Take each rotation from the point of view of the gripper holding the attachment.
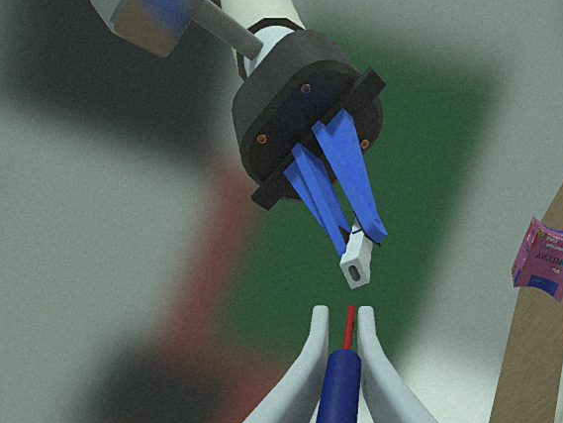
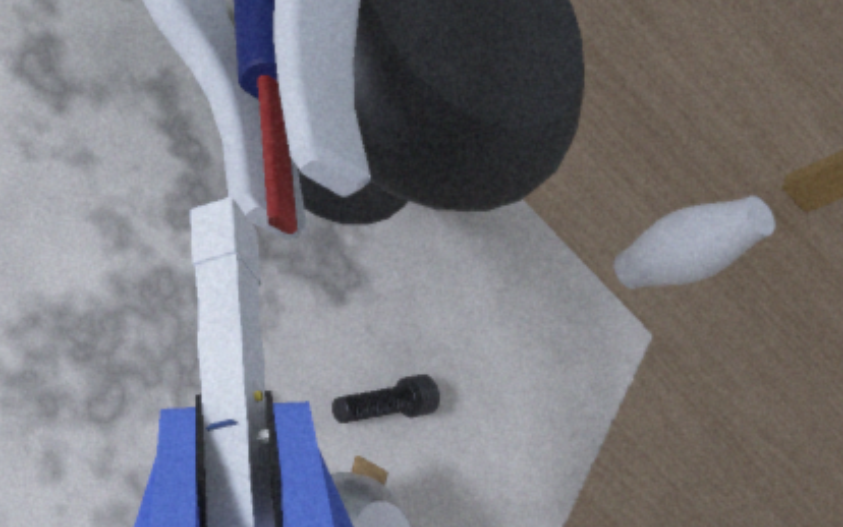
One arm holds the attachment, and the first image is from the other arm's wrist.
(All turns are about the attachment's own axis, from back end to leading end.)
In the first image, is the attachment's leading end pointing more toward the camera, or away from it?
Toward

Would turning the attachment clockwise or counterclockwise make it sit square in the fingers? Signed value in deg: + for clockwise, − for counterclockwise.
22

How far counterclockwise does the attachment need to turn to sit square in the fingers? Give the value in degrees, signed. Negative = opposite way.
-22
